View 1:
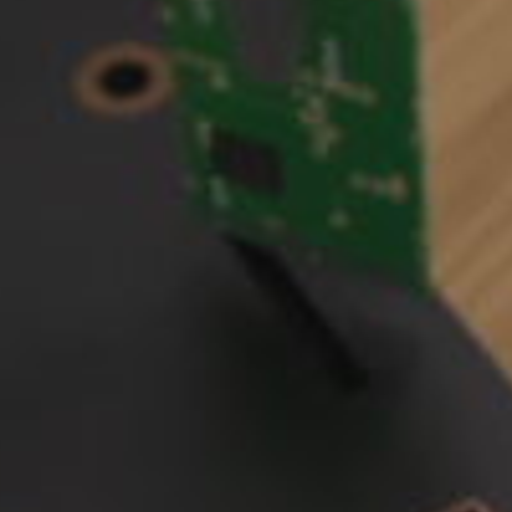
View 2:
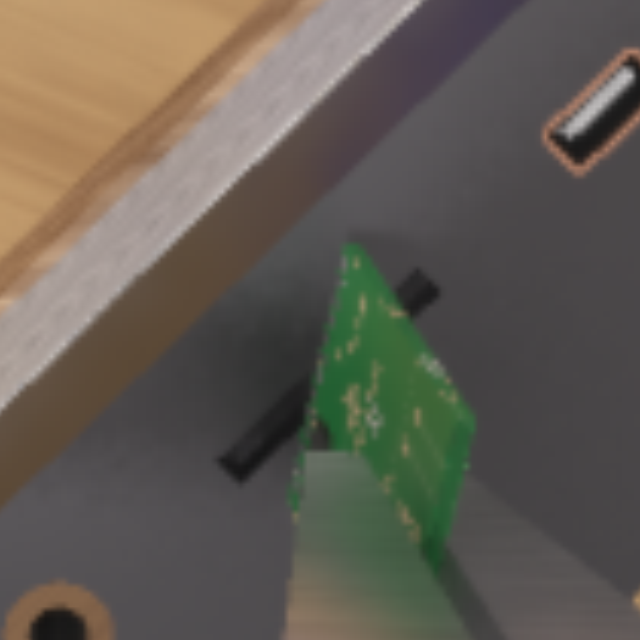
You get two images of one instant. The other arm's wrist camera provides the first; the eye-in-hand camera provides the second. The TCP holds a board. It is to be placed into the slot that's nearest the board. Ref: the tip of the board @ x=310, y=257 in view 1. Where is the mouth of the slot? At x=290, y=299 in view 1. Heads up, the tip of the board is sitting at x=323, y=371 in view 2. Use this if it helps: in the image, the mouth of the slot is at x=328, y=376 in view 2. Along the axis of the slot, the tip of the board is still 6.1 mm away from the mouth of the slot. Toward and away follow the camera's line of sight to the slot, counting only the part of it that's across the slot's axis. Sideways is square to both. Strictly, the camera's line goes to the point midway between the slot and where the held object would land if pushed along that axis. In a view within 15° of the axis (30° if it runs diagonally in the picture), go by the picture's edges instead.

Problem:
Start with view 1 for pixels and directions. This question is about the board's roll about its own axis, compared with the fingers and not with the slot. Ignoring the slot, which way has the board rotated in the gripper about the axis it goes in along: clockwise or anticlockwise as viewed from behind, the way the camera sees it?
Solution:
clockwise
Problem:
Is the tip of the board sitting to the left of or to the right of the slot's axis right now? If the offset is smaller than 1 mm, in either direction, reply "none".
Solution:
right
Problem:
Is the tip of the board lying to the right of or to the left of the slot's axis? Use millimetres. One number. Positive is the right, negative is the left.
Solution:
2.5
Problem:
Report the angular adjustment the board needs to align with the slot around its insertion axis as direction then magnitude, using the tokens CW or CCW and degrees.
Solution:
CW 34
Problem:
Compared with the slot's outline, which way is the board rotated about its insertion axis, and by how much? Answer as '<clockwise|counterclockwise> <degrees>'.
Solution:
counterclockwise 34
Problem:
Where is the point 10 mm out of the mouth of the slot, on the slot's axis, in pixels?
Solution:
x=285, y=237
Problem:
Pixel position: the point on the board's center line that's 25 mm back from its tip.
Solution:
x=293, y=88
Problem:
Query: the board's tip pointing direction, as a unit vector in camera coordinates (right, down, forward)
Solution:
[0.10, 0.60, 0.80]
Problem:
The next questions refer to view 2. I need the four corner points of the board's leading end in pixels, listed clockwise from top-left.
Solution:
x=345, y=241, x=360, y=244, x=302, y=499, x=288, y=496
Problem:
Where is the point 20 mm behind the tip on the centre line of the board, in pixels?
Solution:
x=351, y=433
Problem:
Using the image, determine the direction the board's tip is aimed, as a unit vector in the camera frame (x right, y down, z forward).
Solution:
[-0.03, -0.14, 0.99]
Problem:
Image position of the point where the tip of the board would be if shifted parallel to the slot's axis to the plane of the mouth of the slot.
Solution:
x=316, y=356
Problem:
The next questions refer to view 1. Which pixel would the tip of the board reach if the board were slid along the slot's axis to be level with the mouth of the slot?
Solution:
x=313, y=294
